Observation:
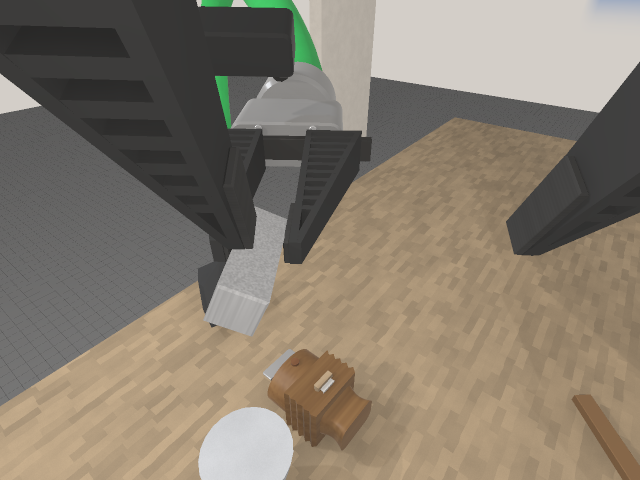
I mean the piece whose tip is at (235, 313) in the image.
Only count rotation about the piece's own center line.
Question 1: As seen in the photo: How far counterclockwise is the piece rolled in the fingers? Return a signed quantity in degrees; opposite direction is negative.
-24
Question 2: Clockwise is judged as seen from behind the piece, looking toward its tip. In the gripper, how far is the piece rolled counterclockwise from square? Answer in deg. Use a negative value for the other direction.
+24
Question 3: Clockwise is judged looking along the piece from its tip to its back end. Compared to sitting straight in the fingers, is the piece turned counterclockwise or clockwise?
clockwise
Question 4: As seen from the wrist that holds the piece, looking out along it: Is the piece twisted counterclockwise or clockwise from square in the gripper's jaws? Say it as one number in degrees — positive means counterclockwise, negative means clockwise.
+24
